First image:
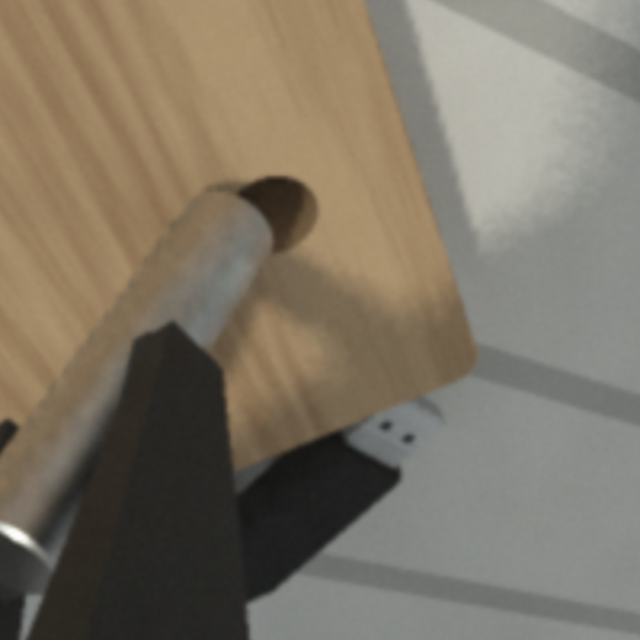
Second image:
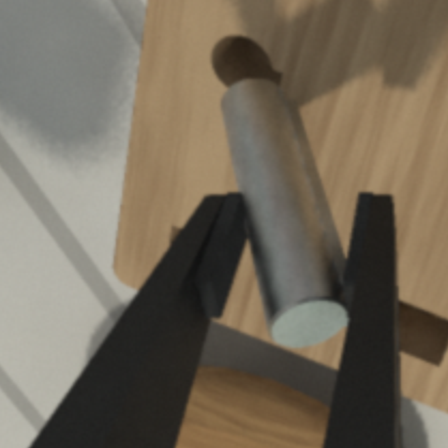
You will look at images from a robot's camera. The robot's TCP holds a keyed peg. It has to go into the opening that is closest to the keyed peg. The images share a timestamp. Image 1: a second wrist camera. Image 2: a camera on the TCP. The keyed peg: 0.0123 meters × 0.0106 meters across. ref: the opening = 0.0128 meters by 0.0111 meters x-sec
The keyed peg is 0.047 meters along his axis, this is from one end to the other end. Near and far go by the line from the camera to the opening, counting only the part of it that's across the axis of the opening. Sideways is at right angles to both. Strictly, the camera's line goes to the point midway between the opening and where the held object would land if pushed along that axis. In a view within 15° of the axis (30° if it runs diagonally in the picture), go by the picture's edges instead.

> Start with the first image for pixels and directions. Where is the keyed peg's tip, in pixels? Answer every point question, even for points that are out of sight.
(230, 226)
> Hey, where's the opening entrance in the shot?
(272, 216)
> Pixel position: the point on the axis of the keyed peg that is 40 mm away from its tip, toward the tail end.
(45, 500)
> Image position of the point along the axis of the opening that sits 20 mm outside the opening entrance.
(308, 322)
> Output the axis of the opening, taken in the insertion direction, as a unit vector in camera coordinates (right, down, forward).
[-0.24, -0.62, 0.74]
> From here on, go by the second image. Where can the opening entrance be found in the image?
(241, 65)
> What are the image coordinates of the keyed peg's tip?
(252, 101)
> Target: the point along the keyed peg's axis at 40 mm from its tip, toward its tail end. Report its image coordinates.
(299, 284)
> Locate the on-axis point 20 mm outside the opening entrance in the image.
(182, 115)
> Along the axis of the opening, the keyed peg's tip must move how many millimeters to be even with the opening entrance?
3.9 mm
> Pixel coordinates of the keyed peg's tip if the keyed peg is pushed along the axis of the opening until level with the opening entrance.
(262, 92)
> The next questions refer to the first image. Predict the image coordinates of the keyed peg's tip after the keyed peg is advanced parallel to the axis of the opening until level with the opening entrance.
(225, 207)
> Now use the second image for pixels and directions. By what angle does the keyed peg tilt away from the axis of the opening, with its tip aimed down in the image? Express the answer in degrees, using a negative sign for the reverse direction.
-32
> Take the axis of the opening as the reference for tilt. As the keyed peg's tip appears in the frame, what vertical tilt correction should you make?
Tip tilted down
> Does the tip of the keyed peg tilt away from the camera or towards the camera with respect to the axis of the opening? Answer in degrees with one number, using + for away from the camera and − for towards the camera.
14
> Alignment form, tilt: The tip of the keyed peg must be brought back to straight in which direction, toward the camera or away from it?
The tip must be brought back 14° toward the camera.
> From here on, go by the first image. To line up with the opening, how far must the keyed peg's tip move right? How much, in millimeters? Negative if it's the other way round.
4.9
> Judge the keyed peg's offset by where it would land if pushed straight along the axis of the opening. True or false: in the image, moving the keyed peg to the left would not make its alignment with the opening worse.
False
